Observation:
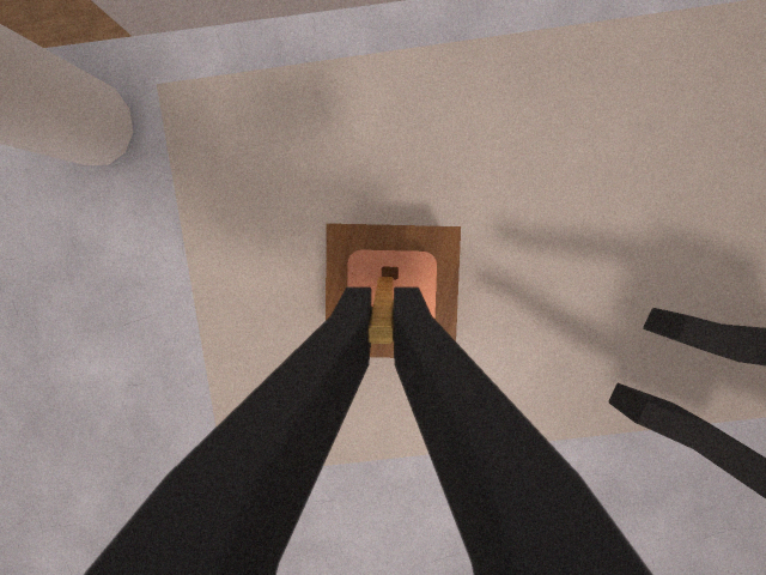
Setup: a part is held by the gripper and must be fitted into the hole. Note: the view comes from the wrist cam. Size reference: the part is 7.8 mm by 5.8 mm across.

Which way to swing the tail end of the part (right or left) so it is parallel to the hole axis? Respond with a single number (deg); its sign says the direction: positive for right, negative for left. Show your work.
Tip at [385, 282]
50 mm back along its center line: [383, 311]
If it were straight, that would be at [382, 288]
The difference has a component of 0.5 px right
At about 2.67 px/mm, that's 0.5 / 2.67 = 0.2 mm
Its tail end leans asin(0.2 / 50) = 0° that way
So: 0
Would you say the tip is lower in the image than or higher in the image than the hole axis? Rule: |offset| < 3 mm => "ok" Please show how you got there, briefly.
Tip at [385, 282], hole at [389, 273]
Gap along the axis ≈ 2.7 mm
Pushed straight in, it lands at [385, 282]
Its miss has a component of 8.9 px down in the image
Scale that way ≈ 1.92 px/mm
Offset = 8.9 / 1.92 = 4.6 mm
So: lower
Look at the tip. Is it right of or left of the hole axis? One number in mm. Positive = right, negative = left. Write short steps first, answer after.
Tip at [385, 282], hole at [389, 273]
Gap along the axis ≈ 2.7 mm
Pushed straight in, it lands at [385, 282]
Its miss has a component of 4.0 px left
Scale that way ≈ 1.91 px/mm
Offset = 4.0 / 1.91 = 2.1 mm
So: -2.1
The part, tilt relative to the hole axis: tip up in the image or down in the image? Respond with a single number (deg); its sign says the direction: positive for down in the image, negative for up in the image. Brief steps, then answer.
Tip at [385, 282]
50 mm back along its center line: [383, 311]
If it were straight, that would be at [382, 288]
The difference has a component of 23.0 px down in the image
At about 2.66 px/mm, that's 23.0 / 2.66 = 8.6 mm
Its tail end leans asin(8.6 / 50) = 10° that way, so its tip points up in the image
So: -10
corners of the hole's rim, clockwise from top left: [381, 266], [398, 267], [398, 279], [381, 279]
